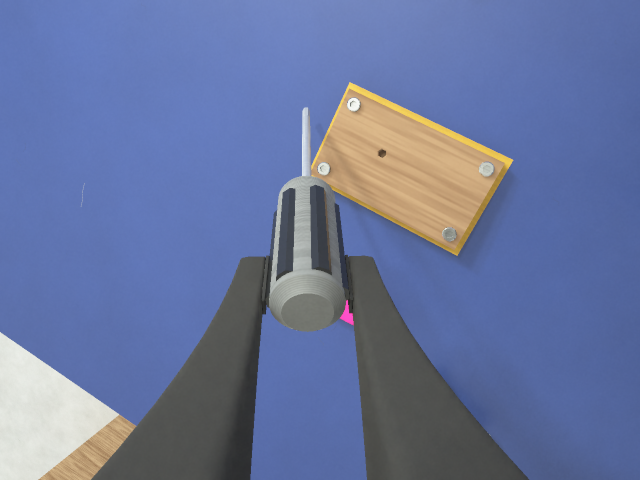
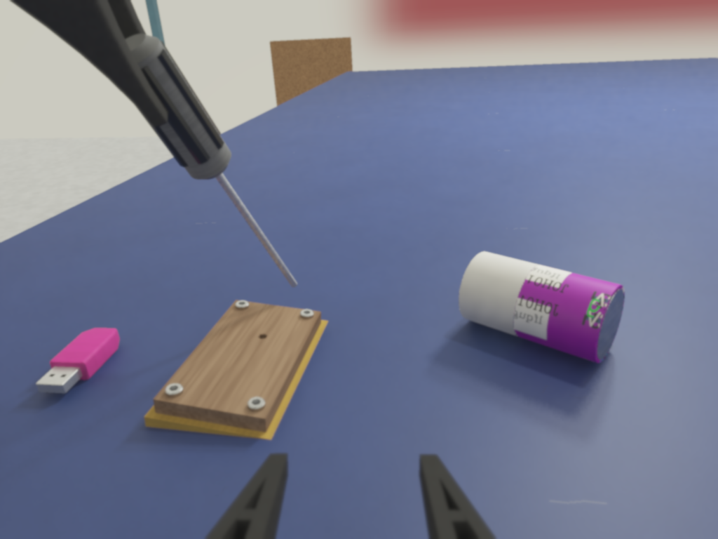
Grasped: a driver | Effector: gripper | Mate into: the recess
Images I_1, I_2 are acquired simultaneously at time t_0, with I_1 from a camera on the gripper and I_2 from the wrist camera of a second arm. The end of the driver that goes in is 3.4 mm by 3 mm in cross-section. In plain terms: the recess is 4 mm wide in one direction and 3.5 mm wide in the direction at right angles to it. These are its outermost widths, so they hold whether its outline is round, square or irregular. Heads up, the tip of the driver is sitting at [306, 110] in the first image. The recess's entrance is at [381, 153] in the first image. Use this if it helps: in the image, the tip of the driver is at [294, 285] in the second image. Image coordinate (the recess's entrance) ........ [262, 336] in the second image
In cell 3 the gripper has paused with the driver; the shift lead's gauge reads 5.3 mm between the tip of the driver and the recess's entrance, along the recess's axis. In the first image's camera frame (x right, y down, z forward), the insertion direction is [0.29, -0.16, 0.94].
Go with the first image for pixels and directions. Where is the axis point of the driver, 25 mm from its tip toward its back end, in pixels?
[306, 131]

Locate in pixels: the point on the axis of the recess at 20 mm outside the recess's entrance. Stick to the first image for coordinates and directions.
[374, 152]

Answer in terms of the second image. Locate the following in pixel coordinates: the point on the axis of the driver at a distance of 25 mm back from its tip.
[273, 254]

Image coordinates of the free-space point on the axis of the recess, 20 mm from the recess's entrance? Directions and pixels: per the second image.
[260, 296]

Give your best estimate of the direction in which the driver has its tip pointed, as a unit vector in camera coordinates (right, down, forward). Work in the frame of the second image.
[0.32, 0.60, 0.73]

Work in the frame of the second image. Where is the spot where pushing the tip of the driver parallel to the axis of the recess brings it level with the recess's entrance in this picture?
[294, 294]

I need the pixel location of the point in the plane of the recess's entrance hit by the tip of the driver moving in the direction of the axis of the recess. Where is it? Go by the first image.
[309, 111]

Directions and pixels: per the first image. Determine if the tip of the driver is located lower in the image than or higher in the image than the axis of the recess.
higher

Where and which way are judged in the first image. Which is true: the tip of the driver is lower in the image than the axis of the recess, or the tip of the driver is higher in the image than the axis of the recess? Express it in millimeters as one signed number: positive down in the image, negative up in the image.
-19.7

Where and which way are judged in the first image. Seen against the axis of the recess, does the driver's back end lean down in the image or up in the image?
down

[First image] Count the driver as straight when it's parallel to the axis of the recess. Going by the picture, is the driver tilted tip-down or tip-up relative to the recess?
tip-up

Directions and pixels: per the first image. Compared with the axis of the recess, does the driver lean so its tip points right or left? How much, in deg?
left, 17°

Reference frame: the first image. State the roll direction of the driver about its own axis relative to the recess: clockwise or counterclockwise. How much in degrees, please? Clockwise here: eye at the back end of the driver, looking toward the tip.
Unclear from this view: somewhere between 1° counterclockwise and 33° counterclockwise. A closer look or another angle would help.

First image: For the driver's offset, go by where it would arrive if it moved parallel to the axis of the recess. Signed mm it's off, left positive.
34.9 mm

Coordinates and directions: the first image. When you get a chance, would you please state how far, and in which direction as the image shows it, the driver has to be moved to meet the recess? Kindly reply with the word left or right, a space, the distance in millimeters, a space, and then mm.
right 34.9 mm

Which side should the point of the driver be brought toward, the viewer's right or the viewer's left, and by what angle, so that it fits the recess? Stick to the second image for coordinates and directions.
The viewer's left, 24°

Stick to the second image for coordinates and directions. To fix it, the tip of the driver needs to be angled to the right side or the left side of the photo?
It needs to be angled to the left side.
